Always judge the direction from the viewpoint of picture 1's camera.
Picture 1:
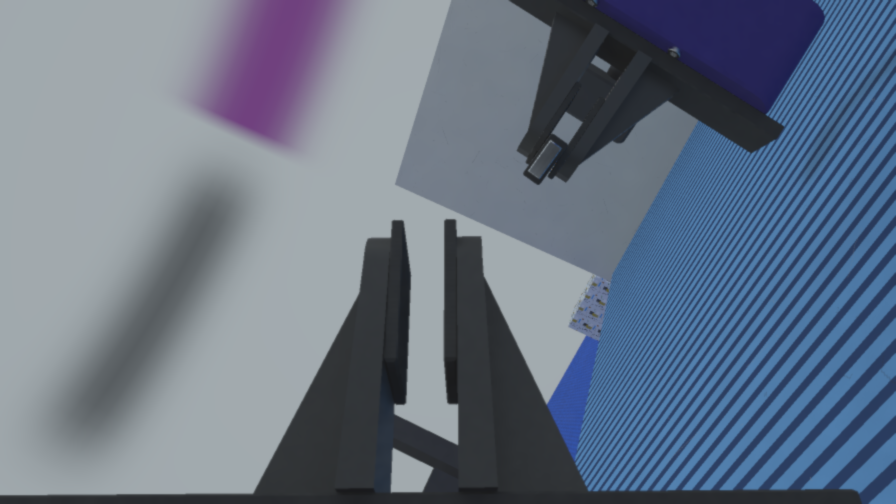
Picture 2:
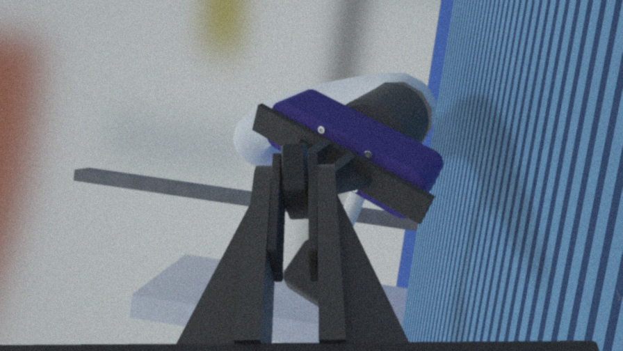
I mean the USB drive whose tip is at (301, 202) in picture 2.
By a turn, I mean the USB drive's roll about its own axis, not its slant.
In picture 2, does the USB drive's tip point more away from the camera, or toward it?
away
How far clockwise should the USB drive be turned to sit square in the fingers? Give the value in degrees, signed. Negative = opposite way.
-3
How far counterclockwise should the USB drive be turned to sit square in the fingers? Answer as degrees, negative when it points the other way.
3
